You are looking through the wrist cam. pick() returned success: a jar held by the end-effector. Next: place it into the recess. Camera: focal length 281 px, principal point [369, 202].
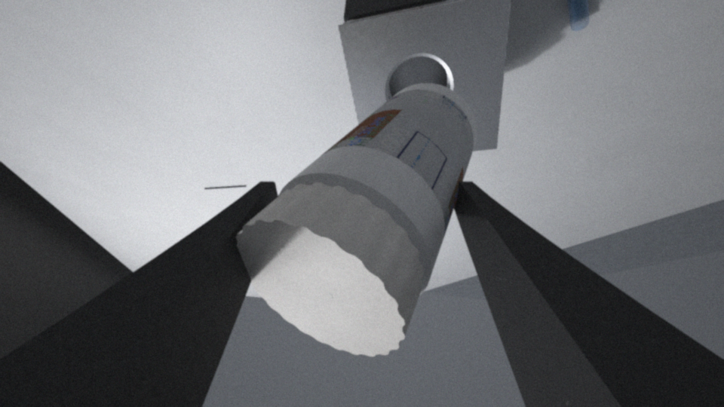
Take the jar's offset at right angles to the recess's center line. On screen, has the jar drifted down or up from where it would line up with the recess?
Up
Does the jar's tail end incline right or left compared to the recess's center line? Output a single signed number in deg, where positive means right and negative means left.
-18
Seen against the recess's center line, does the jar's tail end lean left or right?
Left
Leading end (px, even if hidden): [426, 132]
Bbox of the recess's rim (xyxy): [387, 56, 450, 120]
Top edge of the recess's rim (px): [422, 56]
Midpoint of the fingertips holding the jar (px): [366, 193]
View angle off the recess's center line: 15°
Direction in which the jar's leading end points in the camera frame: [0.41, -0.56, 0.72]
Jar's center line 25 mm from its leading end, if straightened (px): [430, 161]
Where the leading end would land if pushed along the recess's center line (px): [420, 79]
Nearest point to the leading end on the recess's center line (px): [424, 147]
